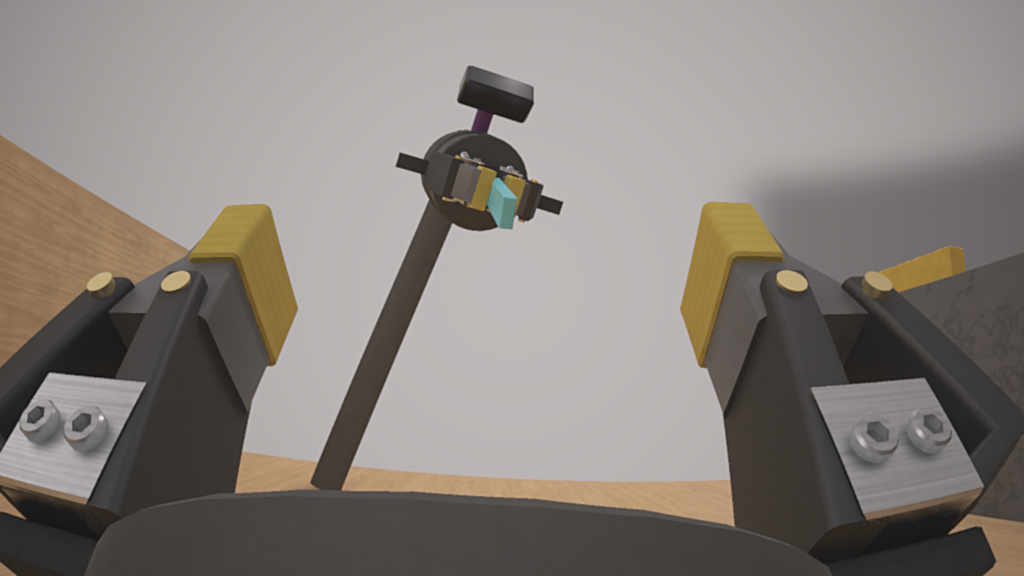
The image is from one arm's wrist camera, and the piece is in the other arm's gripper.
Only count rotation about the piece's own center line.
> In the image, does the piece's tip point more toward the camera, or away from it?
Toward
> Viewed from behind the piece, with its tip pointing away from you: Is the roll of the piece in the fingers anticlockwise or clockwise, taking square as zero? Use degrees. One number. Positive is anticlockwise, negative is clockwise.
-10.5
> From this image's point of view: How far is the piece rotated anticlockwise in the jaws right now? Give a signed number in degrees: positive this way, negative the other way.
10.5
